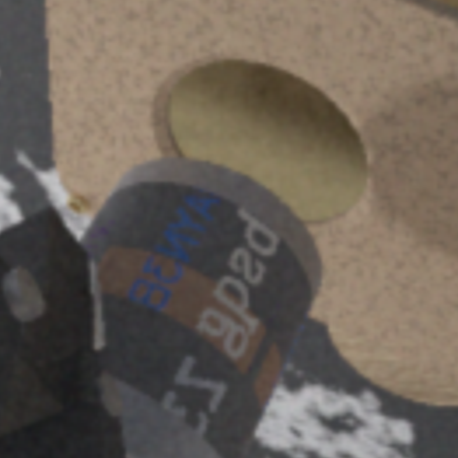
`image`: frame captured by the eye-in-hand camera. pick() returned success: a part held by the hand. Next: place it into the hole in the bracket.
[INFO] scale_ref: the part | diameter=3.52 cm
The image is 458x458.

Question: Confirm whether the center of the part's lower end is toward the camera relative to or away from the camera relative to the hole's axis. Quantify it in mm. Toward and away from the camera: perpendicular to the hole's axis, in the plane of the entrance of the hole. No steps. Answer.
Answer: away, 1.4 mm
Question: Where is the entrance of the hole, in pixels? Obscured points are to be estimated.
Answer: (260, 154)
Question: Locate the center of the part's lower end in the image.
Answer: (219, 233)
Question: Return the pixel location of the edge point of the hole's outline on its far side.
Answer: (228, 212)
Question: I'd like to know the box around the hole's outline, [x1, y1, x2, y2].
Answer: [161, 65, 364, 231]
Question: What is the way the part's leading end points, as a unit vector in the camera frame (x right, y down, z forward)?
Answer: [0.45, -0.79, 0.41]
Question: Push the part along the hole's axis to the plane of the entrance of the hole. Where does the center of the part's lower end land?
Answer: (260, 160)
